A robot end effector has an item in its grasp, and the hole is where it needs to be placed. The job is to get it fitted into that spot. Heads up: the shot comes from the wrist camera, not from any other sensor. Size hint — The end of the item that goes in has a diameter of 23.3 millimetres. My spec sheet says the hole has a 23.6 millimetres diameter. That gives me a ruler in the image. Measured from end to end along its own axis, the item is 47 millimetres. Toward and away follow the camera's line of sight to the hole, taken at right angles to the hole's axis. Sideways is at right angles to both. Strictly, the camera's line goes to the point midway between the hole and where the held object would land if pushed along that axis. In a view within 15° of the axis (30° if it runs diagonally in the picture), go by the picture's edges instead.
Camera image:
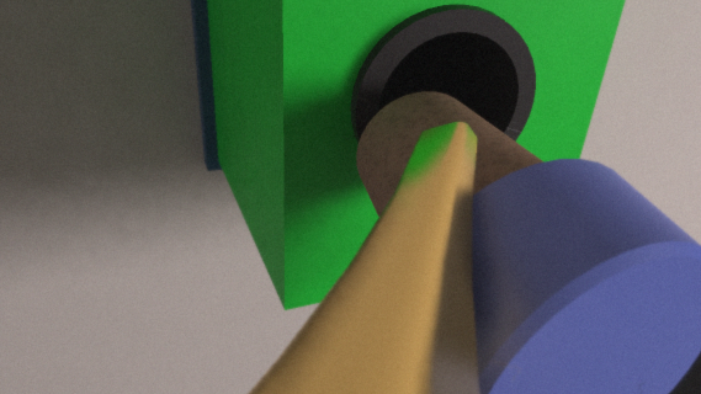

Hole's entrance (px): (452, 106)
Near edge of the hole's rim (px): (408, 53)
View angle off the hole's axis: 38°
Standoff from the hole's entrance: 5.0 mm
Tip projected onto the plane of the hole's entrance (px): (405, 133)

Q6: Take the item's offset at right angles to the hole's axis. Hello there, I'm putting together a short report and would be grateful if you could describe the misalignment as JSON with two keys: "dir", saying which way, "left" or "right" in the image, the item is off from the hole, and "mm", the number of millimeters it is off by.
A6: {"dir": "left", "mm": 8.1}
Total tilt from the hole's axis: 0°
